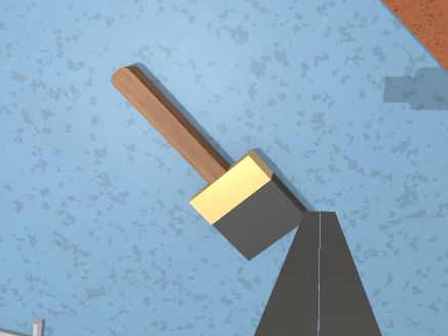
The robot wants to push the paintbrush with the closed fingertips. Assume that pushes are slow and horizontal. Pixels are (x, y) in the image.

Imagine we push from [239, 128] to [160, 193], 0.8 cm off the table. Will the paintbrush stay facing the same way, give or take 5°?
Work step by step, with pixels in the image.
In the image, it goes mostly left.
The center of mass is at [224, 179].
The push's line passes above the center of mass.
Pushing left, above the center of mass, turns it counterclockwise.
Answer: No.
